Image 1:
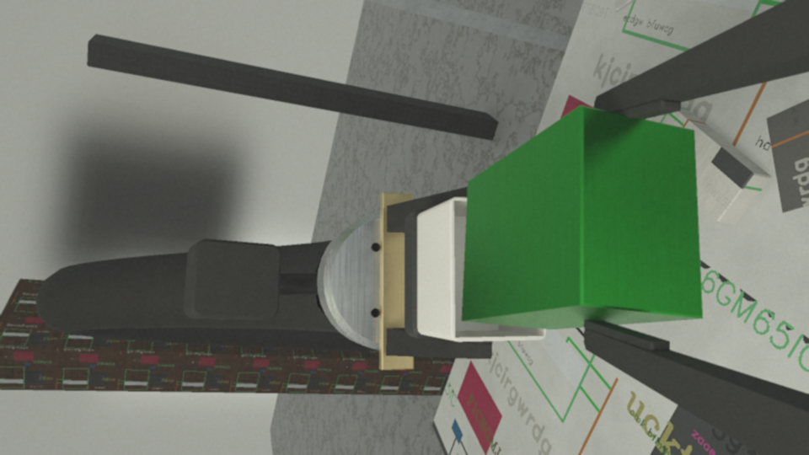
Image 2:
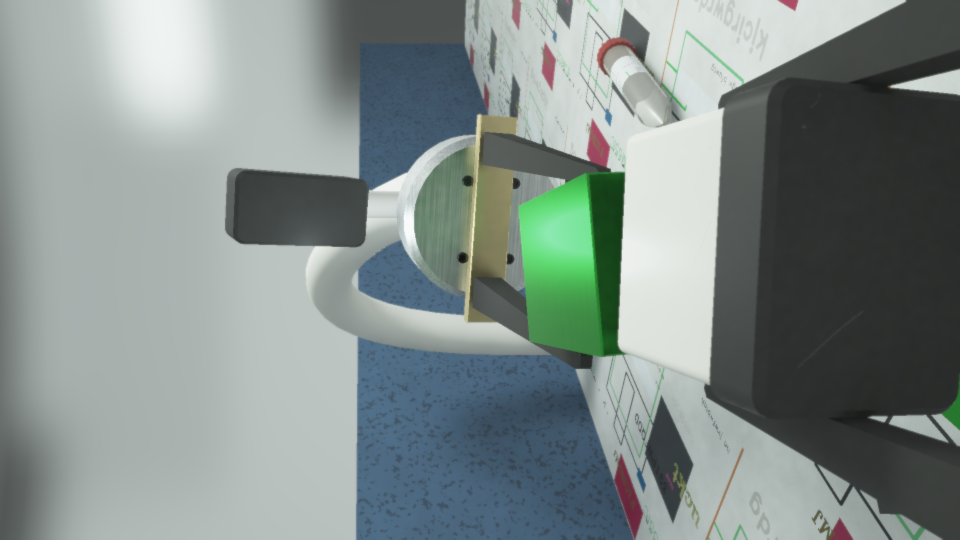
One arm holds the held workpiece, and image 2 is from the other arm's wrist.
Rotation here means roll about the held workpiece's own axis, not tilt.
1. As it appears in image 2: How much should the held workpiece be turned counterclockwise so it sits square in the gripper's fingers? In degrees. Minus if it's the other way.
-6
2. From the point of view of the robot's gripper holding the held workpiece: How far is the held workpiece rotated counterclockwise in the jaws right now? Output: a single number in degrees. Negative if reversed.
-6
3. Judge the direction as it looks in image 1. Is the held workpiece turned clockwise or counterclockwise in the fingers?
Clockwise
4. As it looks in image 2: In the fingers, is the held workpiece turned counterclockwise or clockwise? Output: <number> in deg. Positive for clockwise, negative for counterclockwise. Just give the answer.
-6
